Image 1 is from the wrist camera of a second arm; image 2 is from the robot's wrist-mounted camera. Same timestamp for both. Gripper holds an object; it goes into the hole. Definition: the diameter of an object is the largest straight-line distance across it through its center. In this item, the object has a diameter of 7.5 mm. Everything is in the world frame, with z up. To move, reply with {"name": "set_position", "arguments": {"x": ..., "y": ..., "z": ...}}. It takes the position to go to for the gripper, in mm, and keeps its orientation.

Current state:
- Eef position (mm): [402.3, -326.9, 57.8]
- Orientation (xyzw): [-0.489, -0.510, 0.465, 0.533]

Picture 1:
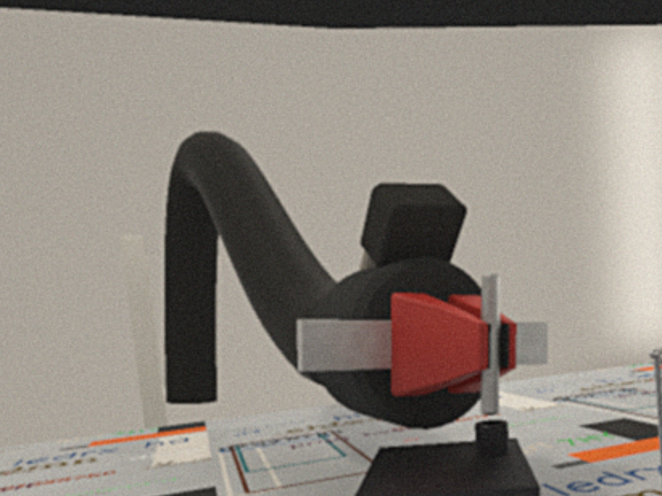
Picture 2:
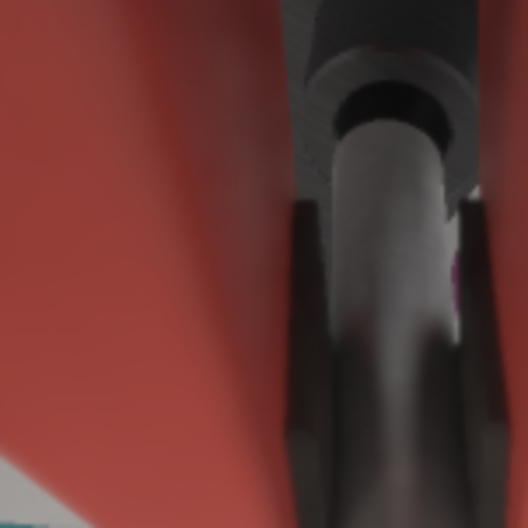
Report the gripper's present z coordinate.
57.8
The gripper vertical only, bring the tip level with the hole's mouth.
{"name": "set_position", "arguments": {"x": 402.3, "y": -326.9, "z": 54.3}}
